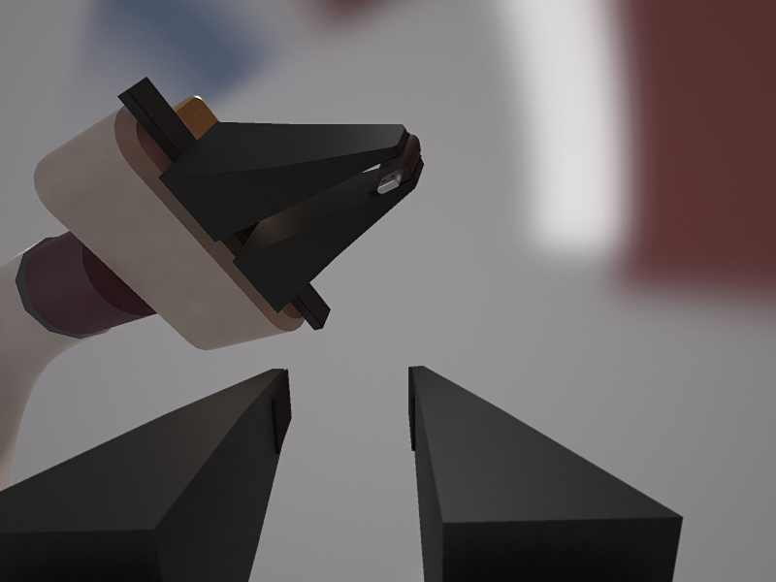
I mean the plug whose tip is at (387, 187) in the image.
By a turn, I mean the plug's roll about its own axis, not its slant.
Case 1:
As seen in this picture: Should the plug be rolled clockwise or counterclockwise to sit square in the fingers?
Clockwise
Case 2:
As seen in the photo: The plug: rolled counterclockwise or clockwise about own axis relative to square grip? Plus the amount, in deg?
Counterclockwise, 7°
